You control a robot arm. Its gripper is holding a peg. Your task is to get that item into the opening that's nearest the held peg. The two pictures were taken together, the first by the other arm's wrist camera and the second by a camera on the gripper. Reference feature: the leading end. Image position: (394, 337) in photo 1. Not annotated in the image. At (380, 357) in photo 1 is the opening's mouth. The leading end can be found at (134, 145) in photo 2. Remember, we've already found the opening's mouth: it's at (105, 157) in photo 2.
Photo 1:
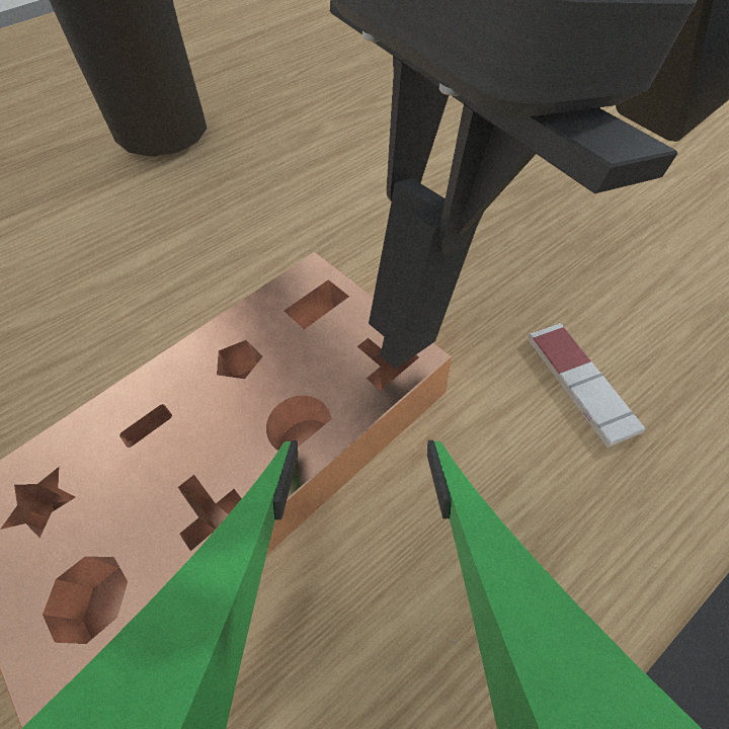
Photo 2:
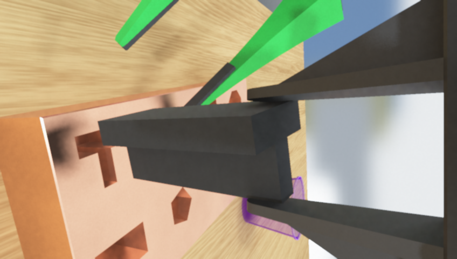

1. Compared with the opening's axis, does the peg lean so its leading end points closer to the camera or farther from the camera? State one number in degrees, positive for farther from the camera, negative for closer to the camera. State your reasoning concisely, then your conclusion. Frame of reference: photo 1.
Leading end at (394, 337)
50 mm back along its center line: (420, 238)
If it were straight, that would be at (393, 248)
The difference has a component of 11.4 px farther from the camera
At about 2.02 px/mm, that's 11.4 / 2.02 = 5.6 mm
Its back end leans asin(5.6 / 50) = 6° that way, so its leading end points closer to the camera
Final answer: -6

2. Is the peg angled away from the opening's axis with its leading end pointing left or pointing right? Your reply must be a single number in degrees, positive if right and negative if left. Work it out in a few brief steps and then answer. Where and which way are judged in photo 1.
Leading end at (394, 337)
50 mm back along its center line: (420, 238)
If it were straight, that would be at (393, 248)
The difference has a component of 28.0 px right
At about 2.94 px/mm, that's 28.0 / 2.94 = 9.5 mm
Its back end leans asin(9.5 / 50) = 11° that way, so its leading end points left
Final answer: -11

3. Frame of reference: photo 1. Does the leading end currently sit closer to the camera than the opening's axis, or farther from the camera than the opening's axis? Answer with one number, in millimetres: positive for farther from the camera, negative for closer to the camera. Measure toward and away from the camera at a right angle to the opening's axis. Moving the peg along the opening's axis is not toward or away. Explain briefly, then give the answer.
Photo 1: leading end at (394, 337), opening at (380, 357)
Photo 2: leading end at (134, 145), opening at (105, 157)
Let g be the gap along the axis, d the offset away from photo 1's camera, and s the offset to the right in photo 1
s ≈ 6.5 mm
In photo 1 it looks 8.4 mm out along the axis: 0.56 g + 0.83 d - 0.02 s = 8.4
In photo 2 it looks 10.0 mm out along the axis: 0.67 g - 0.28 d - 0.68 s = 10.0
Solving: g = 20.1 mm, d = -3.3 mm
Final answer: -3.3

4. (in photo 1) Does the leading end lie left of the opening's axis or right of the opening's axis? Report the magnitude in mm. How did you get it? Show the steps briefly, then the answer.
Leading end at (394, 337), opening at (380, 357)
Gap along the axis ≈ 20.1 mm
Pushed straight in, it lands at (394, 362)
Its miss has a component of 13.9 px right
Scale that way ≈ 2.14 px/mm
Offset = 13.9 / 2.14 = 6.5 mm
Final answer: 6.5 mm right
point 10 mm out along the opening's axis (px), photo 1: (380, 345)
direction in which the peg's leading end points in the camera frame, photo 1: [-0.13, 0.64, 0.76]
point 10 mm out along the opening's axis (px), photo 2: (122, 158)
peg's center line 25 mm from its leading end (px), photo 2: (177, 147)
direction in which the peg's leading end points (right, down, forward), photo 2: [-0.79, 0.00, 0.61]
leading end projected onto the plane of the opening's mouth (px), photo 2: (98, 144)
